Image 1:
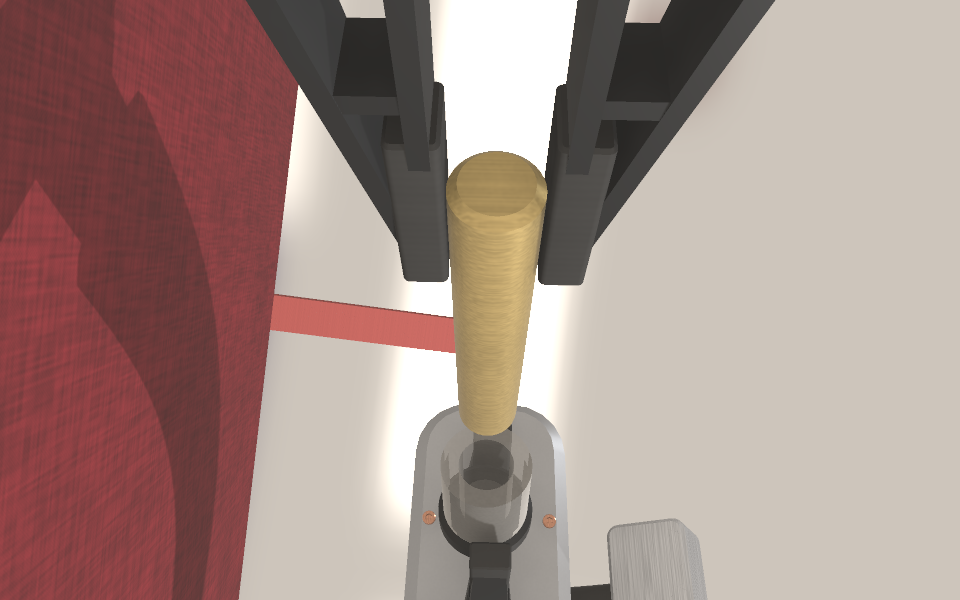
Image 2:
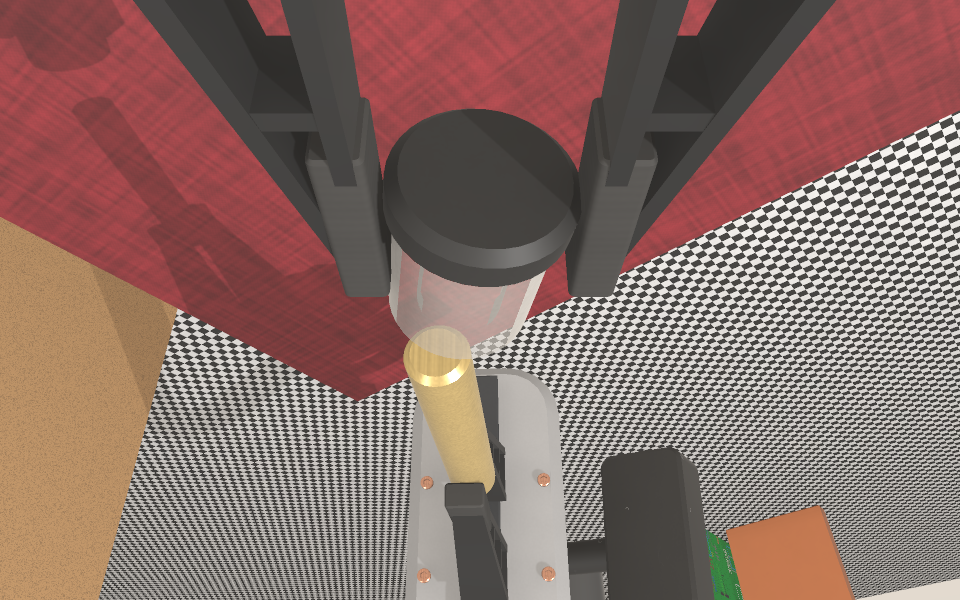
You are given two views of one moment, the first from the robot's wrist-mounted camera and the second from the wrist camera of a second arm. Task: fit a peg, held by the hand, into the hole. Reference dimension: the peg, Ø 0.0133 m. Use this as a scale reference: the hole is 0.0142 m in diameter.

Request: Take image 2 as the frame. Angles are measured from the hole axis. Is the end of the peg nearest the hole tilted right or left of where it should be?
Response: left
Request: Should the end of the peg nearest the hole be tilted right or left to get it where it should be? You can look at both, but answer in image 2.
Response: right
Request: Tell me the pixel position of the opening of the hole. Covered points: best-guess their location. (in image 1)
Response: (486, 464)
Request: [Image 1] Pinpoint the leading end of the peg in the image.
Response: (487, 410)
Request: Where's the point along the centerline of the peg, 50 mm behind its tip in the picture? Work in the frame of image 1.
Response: (491, 309)
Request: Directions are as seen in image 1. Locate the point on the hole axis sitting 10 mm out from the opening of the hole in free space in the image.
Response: (486, 444)
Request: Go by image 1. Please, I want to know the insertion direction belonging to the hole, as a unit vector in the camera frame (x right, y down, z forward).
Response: [0.00, 0.66, 0.76]
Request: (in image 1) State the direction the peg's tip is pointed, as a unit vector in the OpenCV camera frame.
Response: [0.00, 0.48, 0.88]
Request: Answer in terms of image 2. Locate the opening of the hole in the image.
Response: (459, 295)
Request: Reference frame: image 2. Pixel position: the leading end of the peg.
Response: (436, 352)
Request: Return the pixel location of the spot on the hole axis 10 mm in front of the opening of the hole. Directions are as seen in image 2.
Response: (452, 323)
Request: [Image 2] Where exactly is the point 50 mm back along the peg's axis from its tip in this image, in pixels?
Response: (461, 438)
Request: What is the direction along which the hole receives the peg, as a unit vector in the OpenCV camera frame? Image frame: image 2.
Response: [0.13, -0.49, -0.86]
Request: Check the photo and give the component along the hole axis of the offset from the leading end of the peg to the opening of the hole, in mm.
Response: 22.4 mm
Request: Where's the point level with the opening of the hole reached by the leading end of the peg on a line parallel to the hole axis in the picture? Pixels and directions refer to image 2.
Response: (447, 294)
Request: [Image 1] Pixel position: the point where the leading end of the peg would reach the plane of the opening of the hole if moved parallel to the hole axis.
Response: (486, 457)
